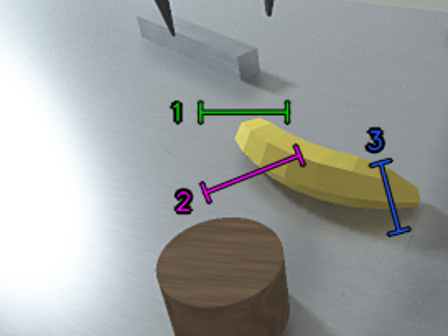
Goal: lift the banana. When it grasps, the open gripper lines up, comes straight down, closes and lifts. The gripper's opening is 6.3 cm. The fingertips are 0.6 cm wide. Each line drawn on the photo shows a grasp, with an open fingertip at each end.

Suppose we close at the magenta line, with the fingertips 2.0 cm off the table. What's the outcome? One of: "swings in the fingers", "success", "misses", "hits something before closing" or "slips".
hits something before closing
